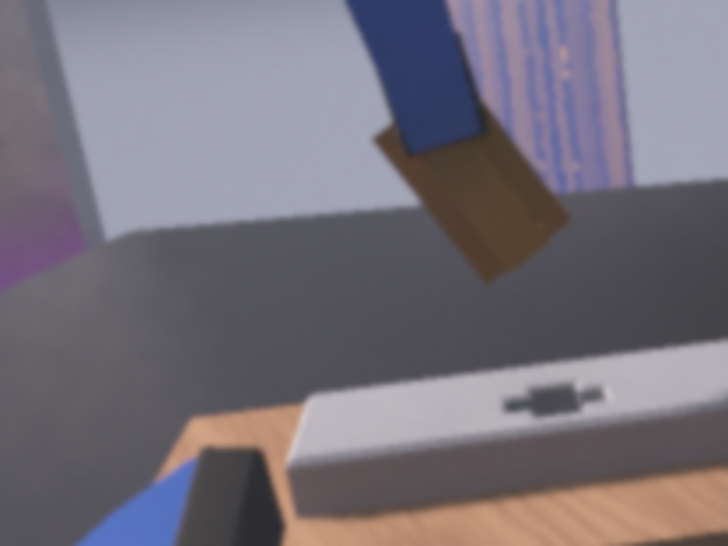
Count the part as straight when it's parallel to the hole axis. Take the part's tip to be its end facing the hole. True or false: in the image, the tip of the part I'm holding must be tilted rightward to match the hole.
False

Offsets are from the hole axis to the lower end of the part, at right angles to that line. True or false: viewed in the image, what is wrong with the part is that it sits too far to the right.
False

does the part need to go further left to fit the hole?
no

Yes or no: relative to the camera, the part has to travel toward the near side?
No

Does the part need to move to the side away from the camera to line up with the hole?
Yes

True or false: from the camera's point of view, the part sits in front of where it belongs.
True
